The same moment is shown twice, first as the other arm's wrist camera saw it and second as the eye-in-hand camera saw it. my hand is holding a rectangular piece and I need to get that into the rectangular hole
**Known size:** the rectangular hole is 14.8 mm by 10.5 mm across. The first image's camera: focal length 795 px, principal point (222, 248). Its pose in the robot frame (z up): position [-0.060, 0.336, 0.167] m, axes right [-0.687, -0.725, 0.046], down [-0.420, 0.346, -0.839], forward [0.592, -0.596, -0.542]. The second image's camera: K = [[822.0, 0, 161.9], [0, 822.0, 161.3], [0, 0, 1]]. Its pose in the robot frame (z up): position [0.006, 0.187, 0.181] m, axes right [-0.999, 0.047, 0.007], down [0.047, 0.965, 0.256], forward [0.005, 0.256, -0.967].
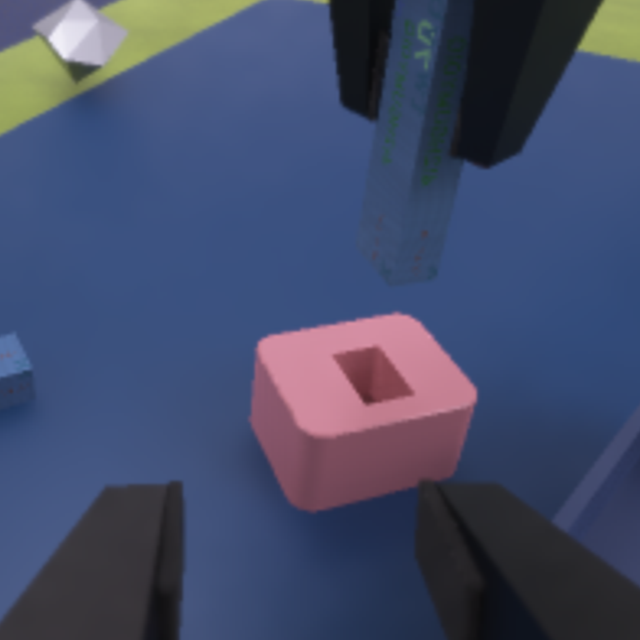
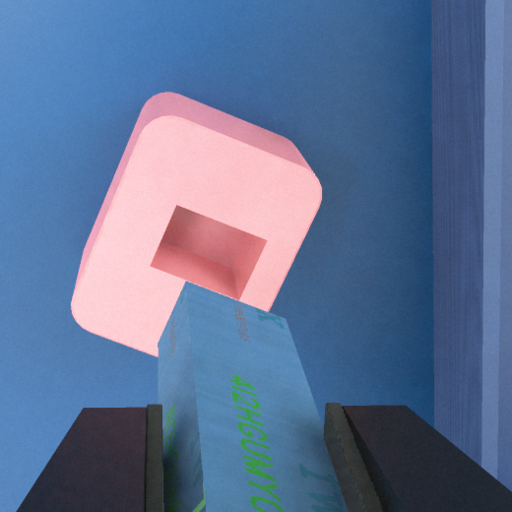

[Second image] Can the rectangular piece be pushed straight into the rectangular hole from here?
Yes. It's lined up and straight, so push it straight in.
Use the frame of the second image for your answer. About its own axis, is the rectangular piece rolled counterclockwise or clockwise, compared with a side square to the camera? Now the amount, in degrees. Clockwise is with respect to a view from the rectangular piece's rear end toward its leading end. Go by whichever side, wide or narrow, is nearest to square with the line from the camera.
Clockwise, 32°
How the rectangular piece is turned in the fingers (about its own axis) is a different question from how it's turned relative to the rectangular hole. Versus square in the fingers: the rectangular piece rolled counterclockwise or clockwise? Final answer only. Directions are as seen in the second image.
Clockwise
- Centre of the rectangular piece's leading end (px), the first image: (394, 262)
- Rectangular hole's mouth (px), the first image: (372, 374)
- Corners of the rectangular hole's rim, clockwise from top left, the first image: (331, 354), (378, 345), (415, 394), (365, 405)
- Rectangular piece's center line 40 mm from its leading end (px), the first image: (439, 38)
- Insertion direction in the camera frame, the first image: [-0.05, 0.84, 0.54]
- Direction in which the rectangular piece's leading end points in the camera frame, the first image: [-0.05, 0.84, 0.54]
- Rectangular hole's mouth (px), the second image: (208, 253)
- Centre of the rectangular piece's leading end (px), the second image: (221, 330)
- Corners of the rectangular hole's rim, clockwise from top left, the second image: (176, 204), (267, 240), (239, 300), (149, 266)
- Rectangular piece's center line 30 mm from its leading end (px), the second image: (248, 492)
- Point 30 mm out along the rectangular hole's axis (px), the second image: (224, 348)
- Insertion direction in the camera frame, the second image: [-0.01, -0.26, 0.97]
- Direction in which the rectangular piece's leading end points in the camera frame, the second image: [-0.01, -0.26, 0.97]
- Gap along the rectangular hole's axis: 25.8 mm
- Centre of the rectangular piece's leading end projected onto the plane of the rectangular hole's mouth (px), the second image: (208, 252)
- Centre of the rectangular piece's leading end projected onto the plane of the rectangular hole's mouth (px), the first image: (372, 373)
